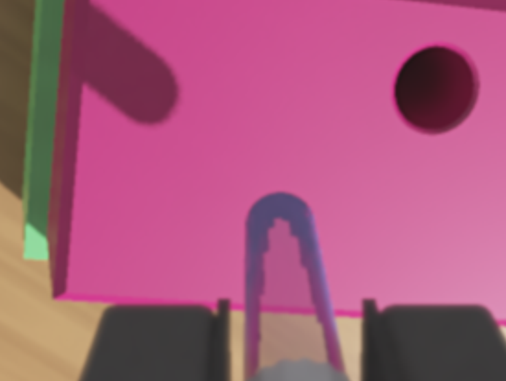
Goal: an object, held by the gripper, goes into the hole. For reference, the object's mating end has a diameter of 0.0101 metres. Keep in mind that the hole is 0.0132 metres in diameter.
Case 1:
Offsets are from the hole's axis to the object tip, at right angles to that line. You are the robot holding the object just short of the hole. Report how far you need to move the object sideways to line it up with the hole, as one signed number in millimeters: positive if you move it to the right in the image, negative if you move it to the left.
+28.7 mm
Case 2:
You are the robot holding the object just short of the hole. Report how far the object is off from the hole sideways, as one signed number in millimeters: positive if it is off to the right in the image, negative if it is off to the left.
-28.7 mm
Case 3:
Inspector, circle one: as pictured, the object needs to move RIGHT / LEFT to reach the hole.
Right
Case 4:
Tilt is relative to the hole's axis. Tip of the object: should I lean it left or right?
Left.
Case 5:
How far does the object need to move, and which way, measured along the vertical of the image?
15.7 mm toward the top
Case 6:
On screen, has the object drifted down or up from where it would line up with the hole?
Down
